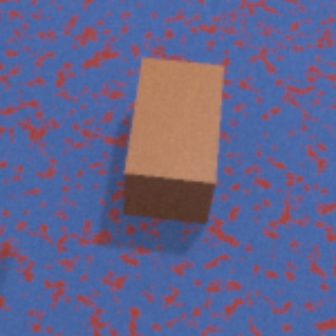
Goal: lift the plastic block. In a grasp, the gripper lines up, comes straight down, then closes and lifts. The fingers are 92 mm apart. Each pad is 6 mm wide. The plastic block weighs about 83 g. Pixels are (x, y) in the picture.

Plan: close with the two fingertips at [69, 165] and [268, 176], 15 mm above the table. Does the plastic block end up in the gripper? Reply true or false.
true
